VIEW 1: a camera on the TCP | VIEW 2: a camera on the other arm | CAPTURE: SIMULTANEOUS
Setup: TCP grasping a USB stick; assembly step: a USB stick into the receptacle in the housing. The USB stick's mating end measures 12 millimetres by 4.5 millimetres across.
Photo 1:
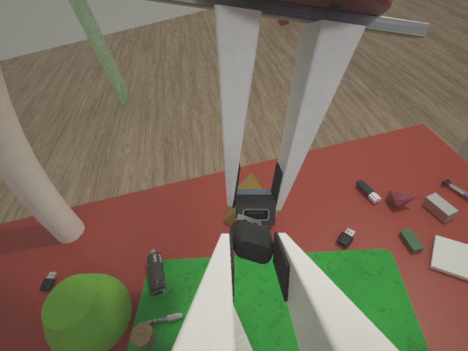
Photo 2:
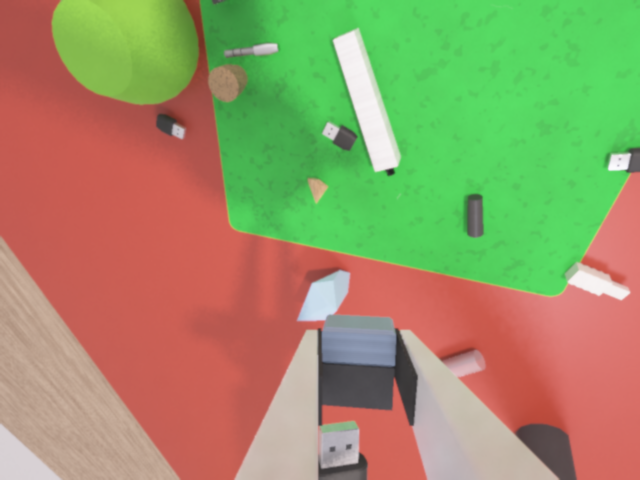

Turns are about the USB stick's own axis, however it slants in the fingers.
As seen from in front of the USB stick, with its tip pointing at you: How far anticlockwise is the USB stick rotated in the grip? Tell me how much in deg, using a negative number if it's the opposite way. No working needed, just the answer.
20
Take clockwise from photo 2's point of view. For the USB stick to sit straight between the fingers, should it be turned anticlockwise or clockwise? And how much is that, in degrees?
Clockwise, 20 deg
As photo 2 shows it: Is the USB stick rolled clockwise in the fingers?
No
